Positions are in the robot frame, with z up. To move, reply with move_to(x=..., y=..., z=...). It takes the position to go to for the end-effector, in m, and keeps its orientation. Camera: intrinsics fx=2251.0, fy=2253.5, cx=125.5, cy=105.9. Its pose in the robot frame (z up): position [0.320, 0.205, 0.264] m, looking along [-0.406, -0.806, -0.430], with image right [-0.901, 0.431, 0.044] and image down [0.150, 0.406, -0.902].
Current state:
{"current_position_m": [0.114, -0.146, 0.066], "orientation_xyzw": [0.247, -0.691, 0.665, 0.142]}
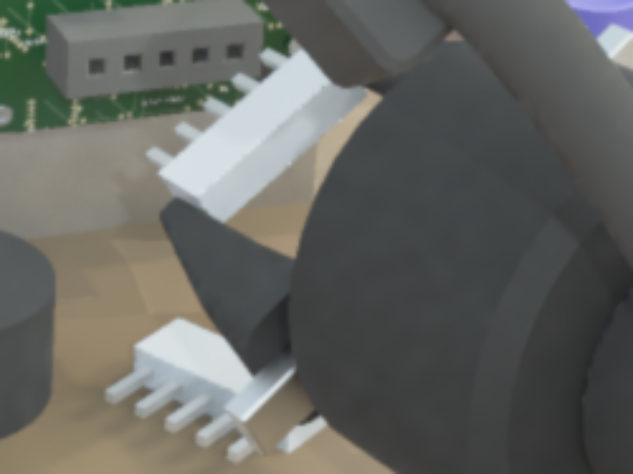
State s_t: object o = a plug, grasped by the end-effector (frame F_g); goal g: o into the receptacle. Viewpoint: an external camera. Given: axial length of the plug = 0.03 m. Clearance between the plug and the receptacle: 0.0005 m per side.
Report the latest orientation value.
[0.247, -0.691, 0.665, 0.142]

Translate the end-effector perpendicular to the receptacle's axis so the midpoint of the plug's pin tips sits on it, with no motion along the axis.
move_to(x=0.114, y=-0.146, z=0.065)

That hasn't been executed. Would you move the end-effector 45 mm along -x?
move_to(x=0.069, y=-0.146, z=0.066)
